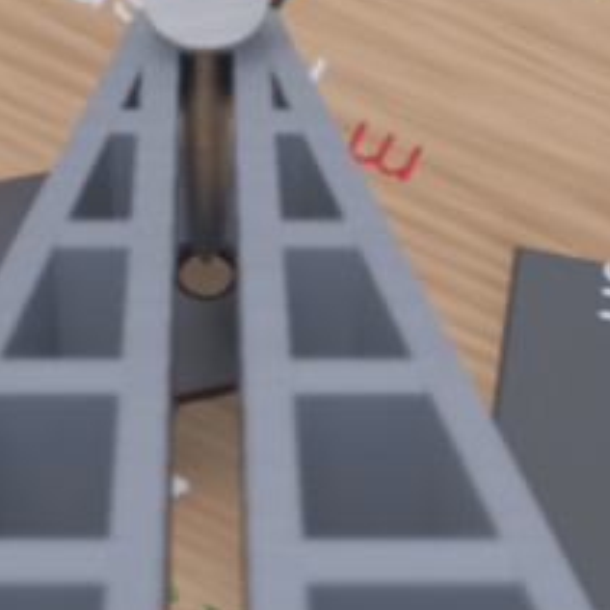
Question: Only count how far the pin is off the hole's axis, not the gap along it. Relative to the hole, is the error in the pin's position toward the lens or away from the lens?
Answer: Toward the lens
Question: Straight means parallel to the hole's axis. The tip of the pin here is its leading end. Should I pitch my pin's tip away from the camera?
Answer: Yes.
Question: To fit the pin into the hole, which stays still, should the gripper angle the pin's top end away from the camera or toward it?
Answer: Angle the top end 4 degrees toward the camera.
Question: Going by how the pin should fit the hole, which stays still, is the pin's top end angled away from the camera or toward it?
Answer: The top end is angled 4 degrees away from the camera.
